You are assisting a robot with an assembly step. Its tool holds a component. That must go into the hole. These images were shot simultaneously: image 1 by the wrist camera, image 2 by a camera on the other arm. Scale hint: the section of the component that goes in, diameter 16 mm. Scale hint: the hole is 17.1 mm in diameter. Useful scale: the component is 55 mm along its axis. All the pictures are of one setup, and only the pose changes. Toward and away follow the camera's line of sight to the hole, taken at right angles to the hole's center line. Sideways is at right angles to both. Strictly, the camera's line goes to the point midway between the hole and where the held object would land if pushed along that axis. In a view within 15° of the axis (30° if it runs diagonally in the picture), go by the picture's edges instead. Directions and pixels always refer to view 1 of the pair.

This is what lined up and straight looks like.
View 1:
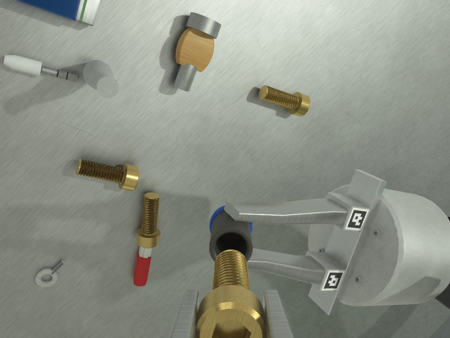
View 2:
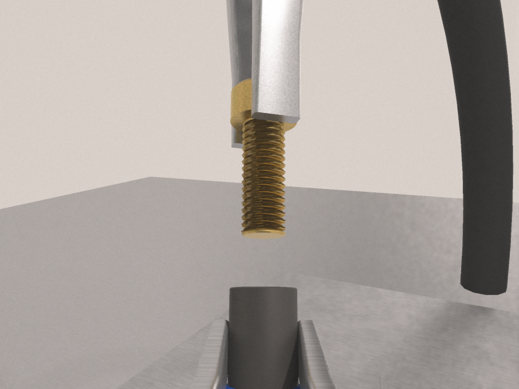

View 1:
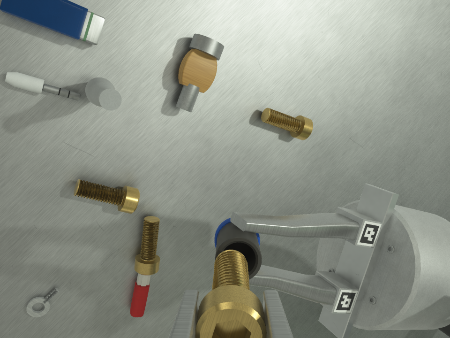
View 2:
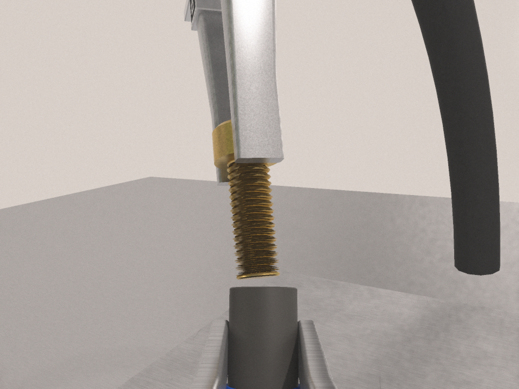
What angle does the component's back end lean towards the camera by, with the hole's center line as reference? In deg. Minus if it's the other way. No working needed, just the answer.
-6
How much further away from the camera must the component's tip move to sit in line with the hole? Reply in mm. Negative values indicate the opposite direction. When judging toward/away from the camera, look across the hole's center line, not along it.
-0.5
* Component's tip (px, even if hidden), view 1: [230, 264]

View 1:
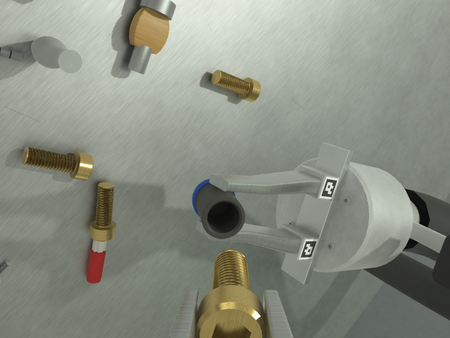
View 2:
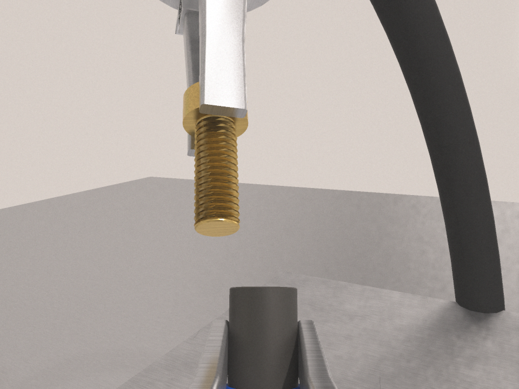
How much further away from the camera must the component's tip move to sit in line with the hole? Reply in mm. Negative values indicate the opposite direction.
-14.9
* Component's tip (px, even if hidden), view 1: [230, 264]

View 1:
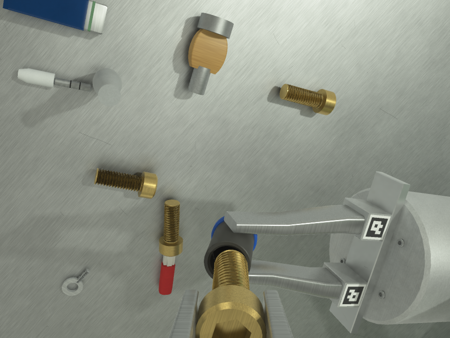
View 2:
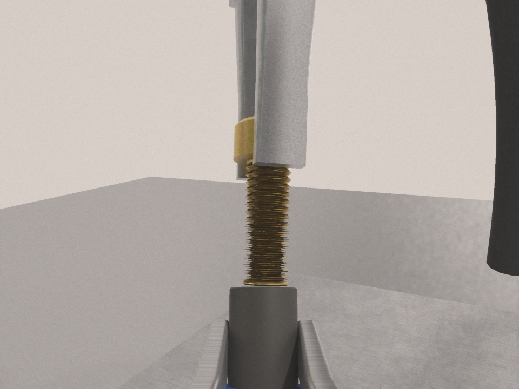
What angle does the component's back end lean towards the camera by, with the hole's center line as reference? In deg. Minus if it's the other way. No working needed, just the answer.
1
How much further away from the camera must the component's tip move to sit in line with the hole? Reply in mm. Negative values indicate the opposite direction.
0.7
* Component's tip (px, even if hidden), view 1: [230, 264]
